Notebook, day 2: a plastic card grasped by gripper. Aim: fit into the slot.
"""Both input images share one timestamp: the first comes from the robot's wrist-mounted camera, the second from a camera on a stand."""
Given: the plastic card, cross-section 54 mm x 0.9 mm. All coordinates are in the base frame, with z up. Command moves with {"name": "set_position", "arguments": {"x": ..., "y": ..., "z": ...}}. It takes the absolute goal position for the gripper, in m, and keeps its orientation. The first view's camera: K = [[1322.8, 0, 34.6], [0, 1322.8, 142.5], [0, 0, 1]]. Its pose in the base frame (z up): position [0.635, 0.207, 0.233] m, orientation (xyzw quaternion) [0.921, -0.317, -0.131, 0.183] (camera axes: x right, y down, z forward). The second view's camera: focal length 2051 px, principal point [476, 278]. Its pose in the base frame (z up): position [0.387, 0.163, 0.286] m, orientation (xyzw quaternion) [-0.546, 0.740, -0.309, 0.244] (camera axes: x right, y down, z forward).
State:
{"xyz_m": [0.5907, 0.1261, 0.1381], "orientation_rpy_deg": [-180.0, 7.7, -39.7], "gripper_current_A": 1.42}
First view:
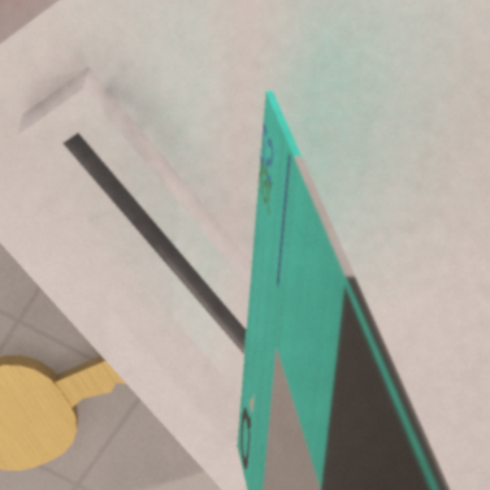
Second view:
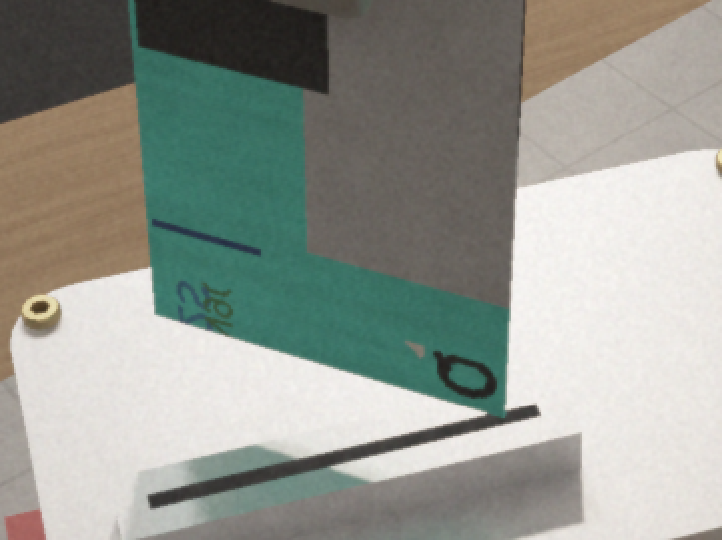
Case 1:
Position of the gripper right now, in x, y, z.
[0.5907, 0.1261, 0.1381]
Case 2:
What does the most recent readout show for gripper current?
1.42 A
